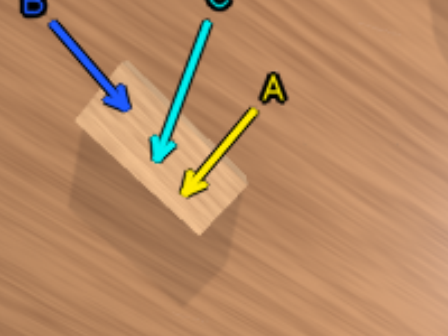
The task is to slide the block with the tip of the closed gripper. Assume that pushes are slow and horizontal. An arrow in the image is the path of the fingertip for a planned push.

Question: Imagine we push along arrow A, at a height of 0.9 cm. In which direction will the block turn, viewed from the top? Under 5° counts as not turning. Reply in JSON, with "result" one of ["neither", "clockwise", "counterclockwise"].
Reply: {"result": "clockwise"}
